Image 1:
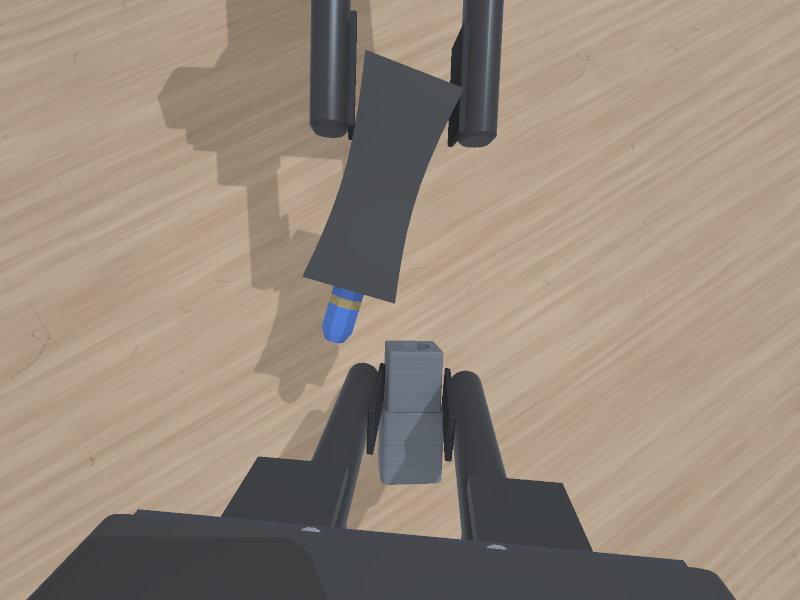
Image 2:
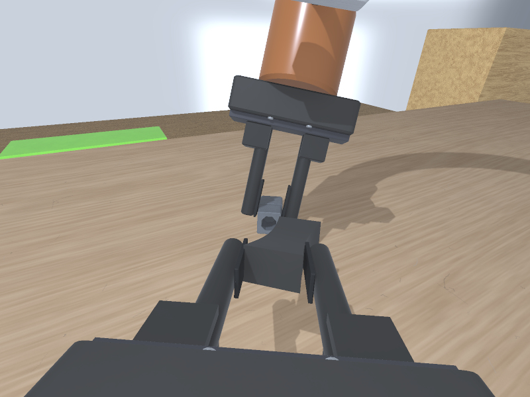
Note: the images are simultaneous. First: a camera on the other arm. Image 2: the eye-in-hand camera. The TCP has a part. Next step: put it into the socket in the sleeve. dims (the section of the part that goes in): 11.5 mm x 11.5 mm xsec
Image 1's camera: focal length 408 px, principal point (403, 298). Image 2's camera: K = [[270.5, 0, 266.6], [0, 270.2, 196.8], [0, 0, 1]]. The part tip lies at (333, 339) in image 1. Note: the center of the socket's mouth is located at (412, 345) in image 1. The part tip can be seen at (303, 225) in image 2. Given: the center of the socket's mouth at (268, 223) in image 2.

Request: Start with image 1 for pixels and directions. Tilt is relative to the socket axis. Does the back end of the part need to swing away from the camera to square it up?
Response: Yes
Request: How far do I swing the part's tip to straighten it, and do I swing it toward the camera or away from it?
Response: 5°, toward the camera
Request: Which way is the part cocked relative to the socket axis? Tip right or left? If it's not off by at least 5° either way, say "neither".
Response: Left
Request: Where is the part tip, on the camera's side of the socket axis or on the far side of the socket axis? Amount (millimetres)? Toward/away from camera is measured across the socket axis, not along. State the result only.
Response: 3 mm to the camera's side
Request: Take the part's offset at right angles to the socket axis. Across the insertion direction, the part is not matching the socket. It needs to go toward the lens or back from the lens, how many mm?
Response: Back from the lens, 3 mm.
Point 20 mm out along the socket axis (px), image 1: (414, 295)
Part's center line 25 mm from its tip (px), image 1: (352, 277)
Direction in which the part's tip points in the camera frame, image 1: [-0.30, 0.94, 0.16]
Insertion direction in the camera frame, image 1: [-0.04, 0.99, 0.10]
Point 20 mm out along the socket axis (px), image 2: (267, 232)
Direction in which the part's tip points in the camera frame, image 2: [0.31, -0.15, 0.94]
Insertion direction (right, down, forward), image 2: [0.06, -0.26, 0.96]
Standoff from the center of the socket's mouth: 2 mm
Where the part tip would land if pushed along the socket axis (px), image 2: (303, 224)
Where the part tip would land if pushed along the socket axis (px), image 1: (333, 345)
